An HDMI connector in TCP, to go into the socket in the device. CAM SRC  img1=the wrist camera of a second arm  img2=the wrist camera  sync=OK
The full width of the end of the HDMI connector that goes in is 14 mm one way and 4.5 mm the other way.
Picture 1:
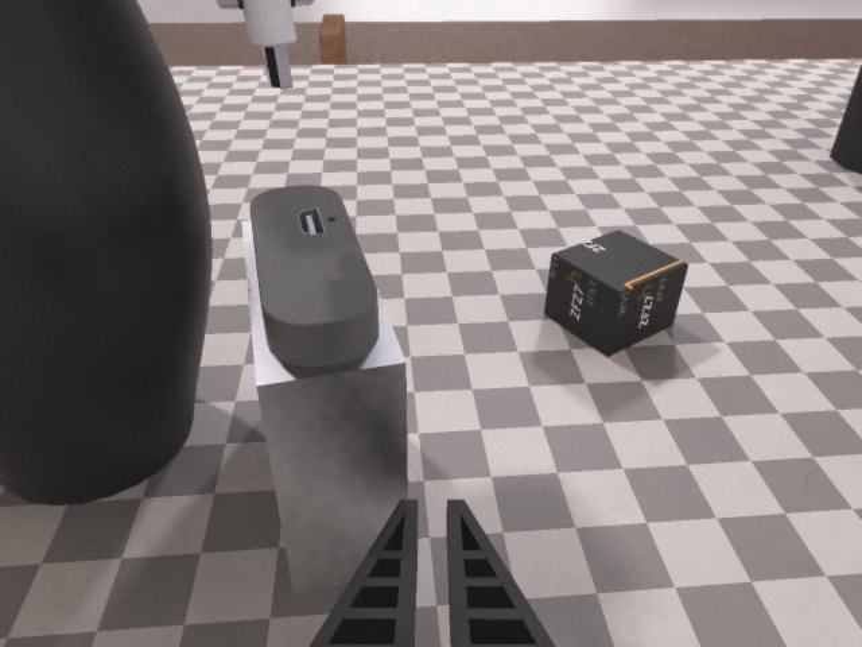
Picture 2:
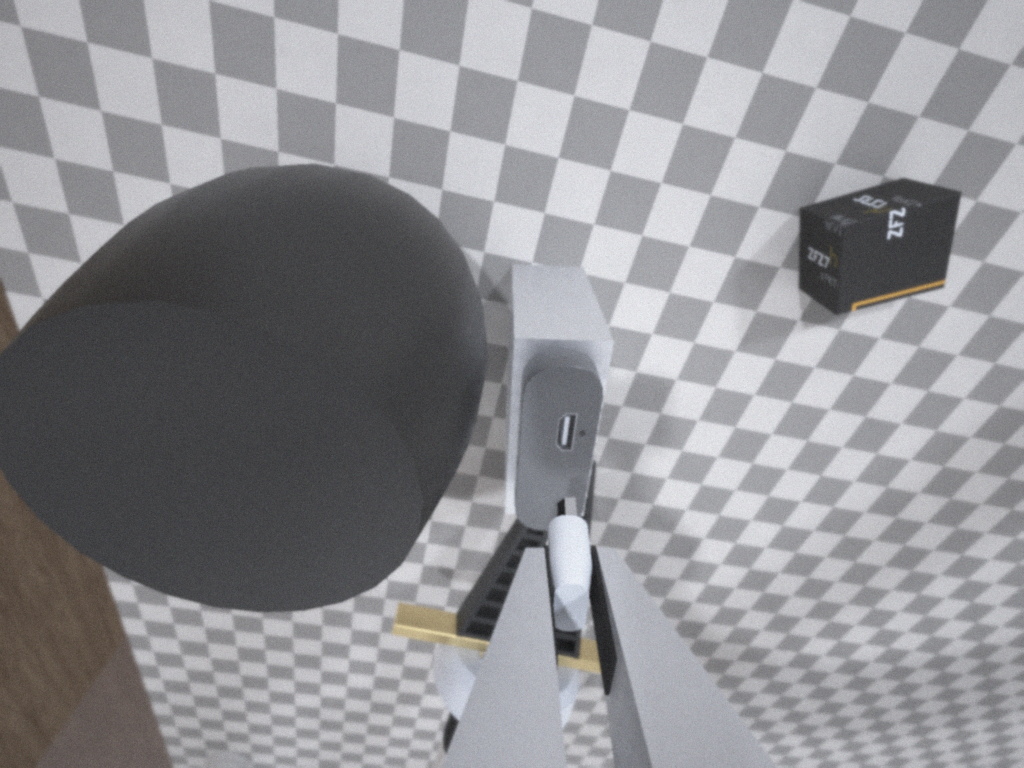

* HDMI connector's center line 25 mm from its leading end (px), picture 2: (569, 601)
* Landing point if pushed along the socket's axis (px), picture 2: (553, 433)
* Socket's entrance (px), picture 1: (310, 221)
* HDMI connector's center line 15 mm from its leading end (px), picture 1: (266, 9)
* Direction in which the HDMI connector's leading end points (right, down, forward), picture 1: [0.06, 0.84, 0.54]
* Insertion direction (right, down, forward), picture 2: [0.00, -0.53, 0.85]
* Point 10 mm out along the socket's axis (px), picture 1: (307, 185)
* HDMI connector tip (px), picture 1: (279, 82)

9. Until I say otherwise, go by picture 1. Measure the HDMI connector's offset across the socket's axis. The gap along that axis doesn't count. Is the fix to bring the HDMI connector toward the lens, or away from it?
Away from the lens, 1 mm.

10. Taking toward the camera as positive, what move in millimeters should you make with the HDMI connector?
-1 mm
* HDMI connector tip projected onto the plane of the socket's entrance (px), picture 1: (295, 224)
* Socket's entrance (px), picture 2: (565, 432)
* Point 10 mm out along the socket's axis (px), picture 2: (569, 452)

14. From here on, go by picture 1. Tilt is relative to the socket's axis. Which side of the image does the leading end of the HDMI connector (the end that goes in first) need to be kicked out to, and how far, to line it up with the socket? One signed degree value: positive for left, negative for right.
4°

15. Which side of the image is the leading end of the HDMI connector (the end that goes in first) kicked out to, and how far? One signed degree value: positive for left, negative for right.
-4°

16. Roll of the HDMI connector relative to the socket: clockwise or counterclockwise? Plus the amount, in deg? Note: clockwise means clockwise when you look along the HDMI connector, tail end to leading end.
Counterclockwise, 2°

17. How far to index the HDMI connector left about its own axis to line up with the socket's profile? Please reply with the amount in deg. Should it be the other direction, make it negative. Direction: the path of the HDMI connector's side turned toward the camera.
2

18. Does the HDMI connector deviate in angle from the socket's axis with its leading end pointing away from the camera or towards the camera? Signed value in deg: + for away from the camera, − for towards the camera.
-3

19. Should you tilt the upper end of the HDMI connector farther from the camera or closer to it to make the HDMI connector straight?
closer
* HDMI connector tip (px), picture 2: (564, 517)

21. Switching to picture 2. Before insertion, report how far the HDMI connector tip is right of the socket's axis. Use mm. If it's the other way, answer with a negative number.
-4
